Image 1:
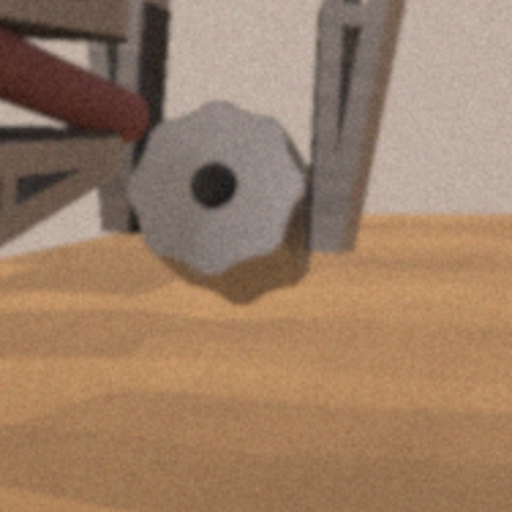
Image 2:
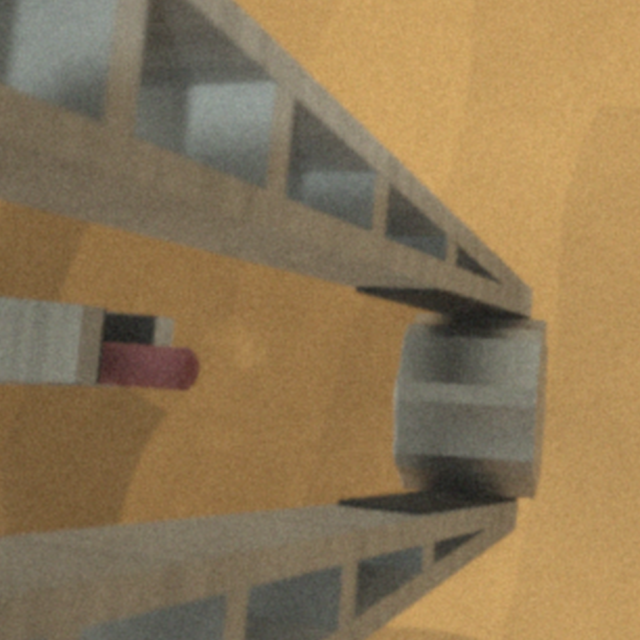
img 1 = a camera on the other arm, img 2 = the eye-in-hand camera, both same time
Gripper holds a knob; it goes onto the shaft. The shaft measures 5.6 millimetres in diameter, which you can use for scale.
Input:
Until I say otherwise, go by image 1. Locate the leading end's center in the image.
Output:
(213, 185)

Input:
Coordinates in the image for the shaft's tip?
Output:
(125, 118)

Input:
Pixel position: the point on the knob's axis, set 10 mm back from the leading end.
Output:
(232, 207)

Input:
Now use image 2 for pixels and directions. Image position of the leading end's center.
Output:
(410, 400)

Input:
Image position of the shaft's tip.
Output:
(191, 369)

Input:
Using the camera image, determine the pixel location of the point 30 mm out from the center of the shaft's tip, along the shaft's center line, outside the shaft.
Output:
(407, 384)

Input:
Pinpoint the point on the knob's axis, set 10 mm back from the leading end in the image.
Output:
(489, 405)

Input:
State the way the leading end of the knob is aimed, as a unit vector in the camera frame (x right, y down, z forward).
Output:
[-0.99, -0.05, 0.12]

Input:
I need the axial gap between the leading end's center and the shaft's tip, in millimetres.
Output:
29.0

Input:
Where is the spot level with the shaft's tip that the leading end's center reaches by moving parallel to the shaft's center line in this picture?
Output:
(206, 385)

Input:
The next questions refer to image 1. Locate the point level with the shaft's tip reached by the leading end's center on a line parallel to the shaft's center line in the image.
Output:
(138, 158)

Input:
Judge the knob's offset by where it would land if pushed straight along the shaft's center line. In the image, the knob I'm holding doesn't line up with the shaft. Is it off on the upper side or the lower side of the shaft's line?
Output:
lower

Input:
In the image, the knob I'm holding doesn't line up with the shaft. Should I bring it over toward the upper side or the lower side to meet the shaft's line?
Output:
upper

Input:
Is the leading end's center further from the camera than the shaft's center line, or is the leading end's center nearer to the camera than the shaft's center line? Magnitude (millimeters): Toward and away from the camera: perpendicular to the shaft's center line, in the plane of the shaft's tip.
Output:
2.9 mm nearer

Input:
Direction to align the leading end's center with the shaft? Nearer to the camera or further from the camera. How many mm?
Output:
2.9 mm further

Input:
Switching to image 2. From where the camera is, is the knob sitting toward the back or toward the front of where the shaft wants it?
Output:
back
